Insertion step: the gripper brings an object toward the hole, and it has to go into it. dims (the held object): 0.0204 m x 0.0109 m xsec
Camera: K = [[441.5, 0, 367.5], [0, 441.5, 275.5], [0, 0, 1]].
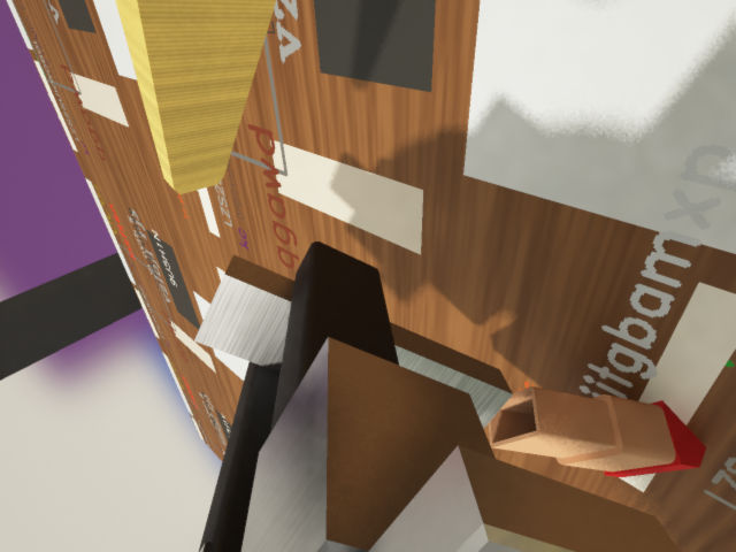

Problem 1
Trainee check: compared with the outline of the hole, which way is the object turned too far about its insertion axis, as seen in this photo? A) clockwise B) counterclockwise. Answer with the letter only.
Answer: B
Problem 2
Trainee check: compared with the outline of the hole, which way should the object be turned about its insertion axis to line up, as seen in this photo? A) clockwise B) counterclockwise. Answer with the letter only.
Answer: A
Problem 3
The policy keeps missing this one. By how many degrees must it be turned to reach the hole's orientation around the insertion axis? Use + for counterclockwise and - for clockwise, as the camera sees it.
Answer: -31.5°
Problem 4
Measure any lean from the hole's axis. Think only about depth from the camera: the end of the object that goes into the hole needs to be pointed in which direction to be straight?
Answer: Toward the camera
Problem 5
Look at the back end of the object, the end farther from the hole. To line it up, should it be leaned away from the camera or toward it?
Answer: Away
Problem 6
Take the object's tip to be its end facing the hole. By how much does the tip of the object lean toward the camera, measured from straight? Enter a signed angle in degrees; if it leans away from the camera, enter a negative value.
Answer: -2.2°
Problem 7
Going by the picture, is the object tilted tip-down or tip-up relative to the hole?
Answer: tip-down
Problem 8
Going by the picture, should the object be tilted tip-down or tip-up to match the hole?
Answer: tip-up
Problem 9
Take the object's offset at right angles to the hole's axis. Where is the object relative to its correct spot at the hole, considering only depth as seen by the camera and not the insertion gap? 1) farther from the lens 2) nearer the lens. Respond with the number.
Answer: 2
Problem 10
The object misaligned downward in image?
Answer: No
